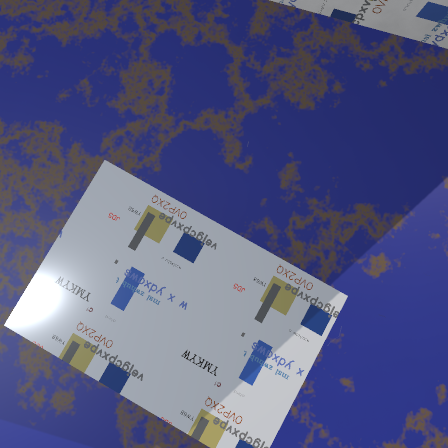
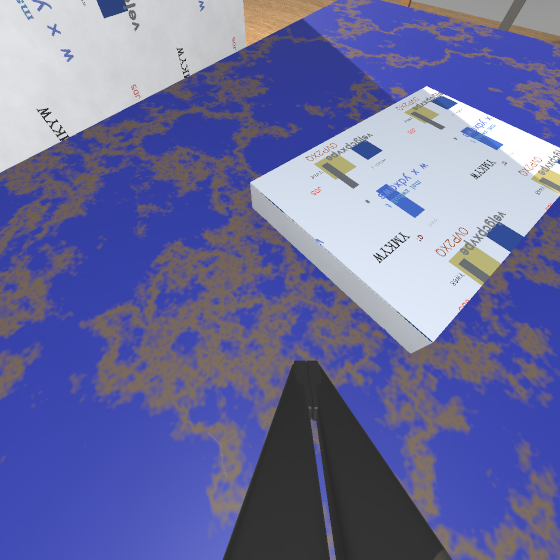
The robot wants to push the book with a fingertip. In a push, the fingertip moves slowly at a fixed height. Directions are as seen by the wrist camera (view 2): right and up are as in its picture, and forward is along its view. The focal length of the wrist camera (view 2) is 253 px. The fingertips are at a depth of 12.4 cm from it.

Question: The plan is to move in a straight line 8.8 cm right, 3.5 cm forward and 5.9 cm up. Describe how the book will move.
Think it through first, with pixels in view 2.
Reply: The push goes from (305, 365) to (441, 253).
In view 2, it goes mostly right.
The center of mass is at (420, 184). Projected to the push's height, it's at (415, 192).
The push's line passes below the center of mass.
Pushing right, below the center of mass, turns it counterclockwise.
Answer: It slides, and turns counterclockwise by about 15° (seen from above).

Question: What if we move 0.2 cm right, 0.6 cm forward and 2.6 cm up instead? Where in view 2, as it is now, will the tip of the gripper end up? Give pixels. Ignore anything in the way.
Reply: (308, 311)
